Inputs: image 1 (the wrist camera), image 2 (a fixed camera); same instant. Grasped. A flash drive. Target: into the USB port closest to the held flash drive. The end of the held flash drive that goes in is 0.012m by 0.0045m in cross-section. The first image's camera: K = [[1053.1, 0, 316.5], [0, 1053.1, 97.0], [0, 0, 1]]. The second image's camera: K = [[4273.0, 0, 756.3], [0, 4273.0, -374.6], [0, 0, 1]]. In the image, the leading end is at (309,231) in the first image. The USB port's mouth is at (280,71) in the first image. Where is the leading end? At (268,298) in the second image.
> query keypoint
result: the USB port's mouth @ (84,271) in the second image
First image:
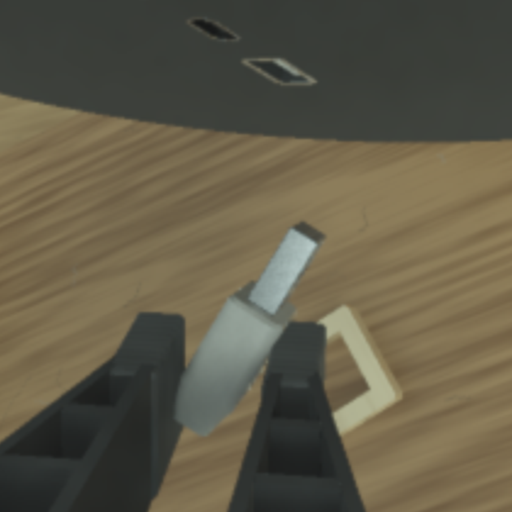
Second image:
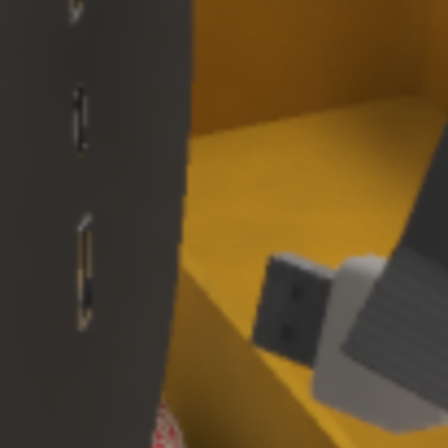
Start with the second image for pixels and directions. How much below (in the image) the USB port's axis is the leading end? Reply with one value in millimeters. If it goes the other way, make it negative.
2.0
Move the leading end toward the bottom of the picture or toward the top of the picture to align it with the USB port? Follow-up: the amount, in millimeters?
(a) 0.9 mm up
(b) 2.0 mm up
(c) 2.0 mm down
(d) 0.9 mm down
b
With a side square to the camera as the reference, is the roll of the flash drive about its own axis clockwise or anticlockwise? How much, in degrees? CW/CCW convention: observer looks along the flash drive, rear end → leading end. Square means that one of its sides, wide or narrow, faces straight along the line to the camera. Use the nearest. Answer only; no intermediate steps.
17° anticlockwise
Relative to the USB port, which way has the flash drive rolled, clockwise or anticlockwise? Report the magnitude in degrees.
19° clockwise
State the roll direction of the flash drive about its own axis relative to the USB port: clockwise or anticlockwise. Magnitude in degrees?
19° clockwise
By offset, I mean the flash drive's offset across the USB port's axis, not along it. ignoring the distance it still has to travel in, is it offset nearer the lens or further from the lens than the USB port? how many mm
further from the lens, 6.4 mm
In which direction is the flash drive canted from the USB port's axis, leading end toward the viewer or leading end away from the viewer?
away
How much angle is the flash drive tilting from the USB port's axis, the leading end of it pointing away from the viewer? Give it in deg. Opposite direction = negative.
26
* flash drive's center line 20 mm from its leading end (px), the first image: (237,349)
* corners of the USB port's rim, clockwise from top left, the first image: (245,60), (278,59), (312,81), (281,82)
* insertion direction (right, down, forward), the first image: [0.08, -0.97, 0.22]
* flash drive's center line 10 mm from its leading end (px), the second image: (329,322)
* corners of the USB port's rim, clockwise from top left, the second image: (87,217), (90,307), (81,326), (78,236)
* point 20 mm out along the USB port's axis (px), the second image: (241,280)
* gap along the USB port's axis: 22.5 mm
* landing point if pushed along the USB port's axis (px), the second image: (94,288)
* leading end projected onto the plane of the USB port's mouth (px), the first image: (321,79)
